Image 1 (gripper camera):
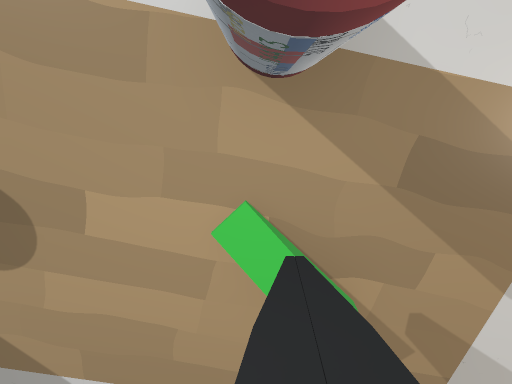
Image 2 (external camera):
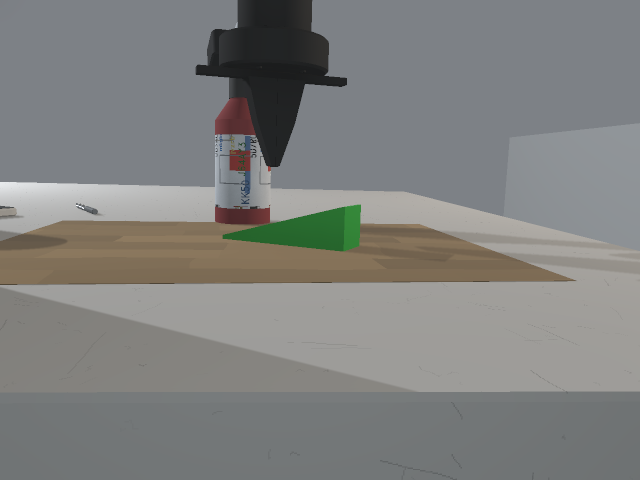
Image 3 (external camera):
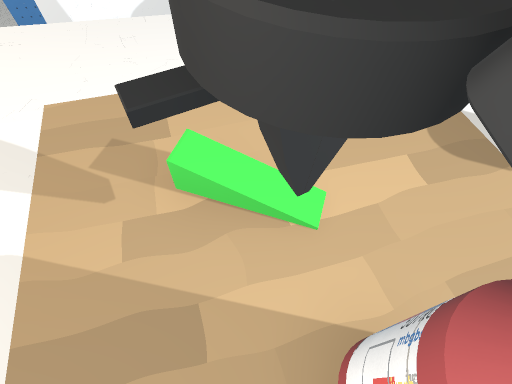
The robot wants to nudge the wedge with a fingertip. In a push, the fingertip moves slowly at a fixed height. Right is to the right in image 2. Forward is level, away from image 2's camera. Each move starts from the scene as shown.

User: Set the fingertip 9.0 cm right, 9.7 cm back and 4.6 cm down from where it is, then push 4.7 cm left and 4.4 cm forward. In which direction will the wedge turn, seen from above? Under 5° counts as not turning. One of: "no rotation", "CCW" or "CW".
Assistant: no rotation

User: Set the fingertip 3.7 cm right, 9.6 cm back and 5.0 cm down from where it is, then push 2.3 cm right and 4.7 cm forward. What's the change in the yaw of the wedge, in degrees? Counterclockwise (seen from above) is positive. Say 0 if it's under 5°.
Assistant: 34

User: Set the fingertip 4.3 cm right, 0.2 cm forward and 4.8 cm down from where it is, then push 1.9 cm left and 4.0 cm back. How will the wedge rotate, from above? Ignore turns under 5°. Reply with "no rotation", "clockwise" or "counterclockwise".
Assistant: counterclockwise
